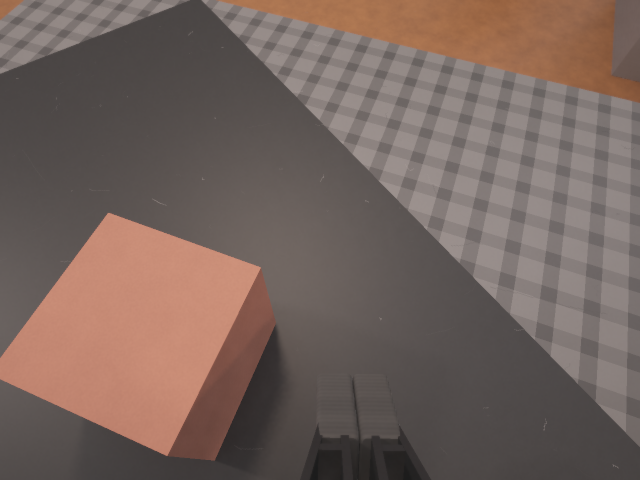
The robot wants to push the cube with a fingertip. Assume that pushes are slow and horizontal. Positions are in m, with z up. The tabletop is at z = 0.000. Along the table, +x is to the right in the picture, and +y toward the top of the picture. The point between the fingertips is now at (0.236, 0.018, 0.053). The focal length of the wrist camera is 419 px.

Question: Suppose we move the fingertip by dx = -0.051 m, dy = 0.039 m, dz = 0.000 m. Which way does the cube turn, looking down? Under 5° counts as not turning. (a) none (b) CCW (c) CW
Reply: b
